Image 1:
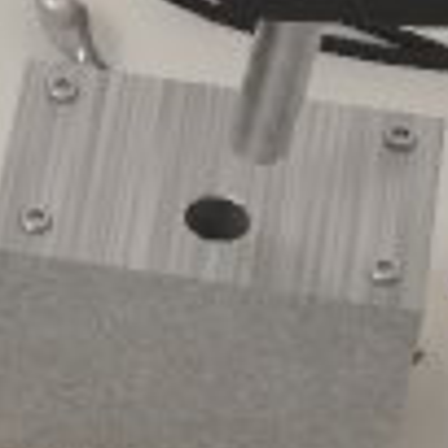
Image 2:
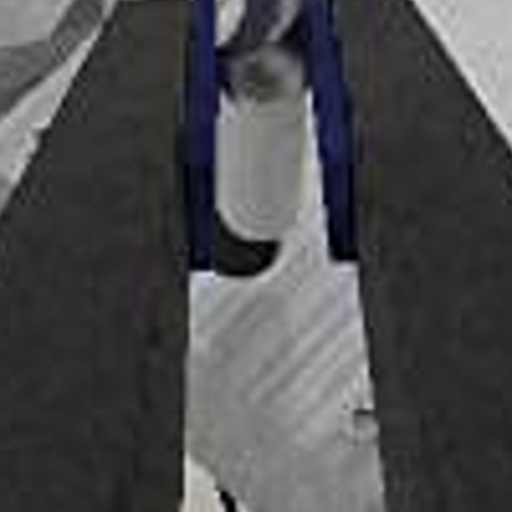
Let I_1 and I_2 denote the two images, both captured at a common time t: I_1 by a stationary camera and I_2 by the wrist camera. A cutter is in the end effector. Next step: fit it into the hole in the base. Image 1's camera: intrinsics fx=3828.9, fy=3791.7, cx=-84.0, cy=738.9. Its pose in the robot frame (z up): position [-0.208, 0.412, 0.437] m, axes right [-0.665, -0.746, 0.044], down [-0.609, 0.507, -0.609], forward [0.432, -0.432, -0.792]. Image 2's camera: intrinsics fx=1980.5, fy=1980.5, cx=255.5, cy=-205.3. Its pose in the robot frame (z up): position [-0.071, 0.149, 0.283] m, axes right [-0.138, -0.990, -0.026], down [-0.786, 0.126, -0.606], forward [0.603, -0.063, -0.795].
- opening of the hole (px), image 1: (217, 217)
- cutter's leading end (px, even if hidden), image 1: (257, 145)
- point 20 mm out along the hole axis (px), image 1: (235, 100)
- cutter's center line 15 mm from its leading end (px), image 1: (281, 59)
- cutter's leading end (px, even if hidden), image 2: (259, 204)
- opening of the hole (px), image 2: (240, 239)
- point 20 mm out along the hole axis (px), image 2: (233, 147)
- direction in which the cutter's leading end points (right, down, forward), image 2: [-0.01, 0.53, 0.85]
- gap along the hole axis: 13.4 mm
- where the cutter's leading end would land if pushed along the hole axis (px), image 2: (263, 263)
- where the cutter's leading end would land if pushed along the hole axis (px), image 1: (244, 223)
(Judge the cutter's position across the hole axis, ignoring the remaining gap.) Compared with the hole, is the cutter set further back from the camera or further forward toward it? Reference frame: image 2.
Further forward
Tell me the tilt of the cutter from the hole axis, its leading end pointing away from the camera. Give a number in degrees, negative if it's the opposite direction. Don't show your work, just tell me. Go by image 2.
5
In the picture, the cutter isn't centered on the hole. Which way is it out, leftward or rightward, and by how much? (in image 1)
Rightward, 3.4 mm
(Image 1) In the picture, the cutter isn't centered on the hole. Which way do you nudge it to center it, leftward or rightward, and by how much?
Leftward, 3.4 mm
